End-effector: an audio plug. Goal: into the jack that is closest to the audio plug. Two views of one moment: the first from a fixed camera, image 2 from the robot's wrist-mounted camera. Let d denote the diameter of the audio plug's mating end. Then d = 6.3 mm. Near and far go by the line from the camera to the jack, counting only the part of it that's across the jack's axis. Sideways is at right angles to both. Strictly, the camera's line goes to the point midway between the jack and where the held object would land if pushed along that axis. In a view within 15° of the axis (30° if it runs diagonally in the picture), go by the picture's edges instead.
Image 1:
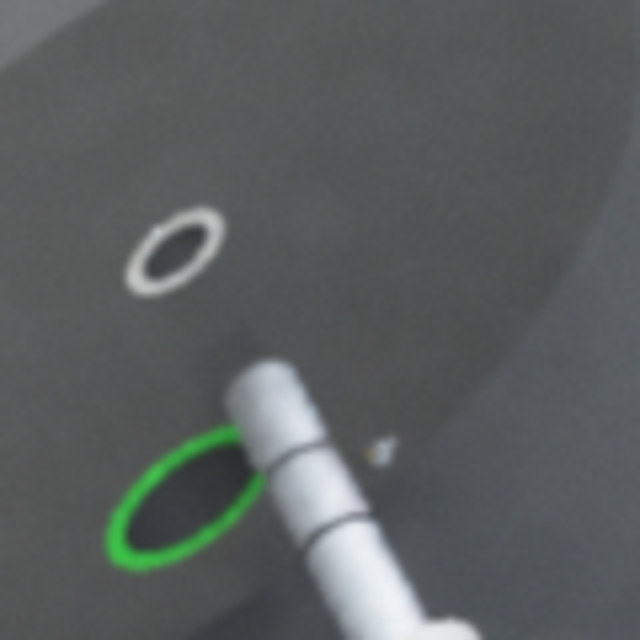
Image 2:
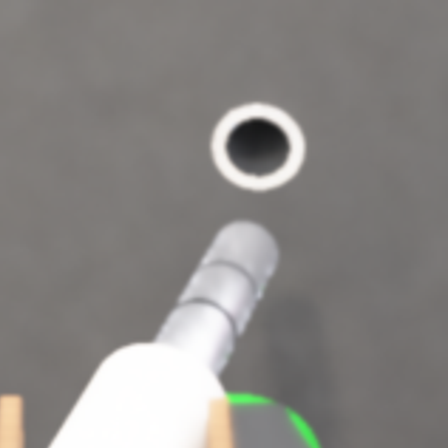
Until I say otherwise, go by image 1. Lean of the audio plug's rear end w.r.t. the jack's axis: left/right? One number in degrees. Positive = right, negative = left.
-9.1
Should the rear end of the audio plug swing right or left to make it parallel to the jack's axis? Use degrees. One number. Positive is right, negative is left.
+9.1
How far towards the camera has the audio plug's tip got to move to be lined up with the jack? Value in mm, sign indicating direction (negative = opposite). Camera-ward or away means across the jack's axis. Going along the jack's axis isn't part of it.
+5.4
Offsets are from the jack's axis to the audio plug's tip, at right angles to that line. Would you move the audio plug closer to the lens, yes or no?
Yes
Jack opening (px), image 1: (175, 252)
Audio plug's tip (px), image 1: (254, 380)
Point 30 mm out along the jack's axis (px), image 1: (379, 508)
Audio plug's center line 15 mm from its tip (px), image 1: (329, 521)
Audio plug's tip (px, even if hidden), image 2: (248, 246)
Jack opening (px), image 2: (257, 147)
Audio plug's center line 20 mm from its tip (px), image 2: (192, 347)
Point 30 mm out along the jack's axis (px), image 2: (228, 289)
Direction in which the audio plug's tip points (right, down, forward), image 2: [0.31, -0.53, 0.79]
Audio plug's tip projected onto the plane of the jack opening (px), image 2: (258, 196)
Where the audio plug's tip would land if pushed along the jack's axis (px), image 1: (180, 287)
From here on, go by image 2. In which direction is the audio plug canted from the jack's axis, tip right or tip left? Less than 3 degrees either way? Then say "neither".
Right
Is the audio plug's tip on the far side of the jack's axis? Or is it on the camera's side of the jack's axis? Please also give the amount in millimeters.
5.5 mm to the far side
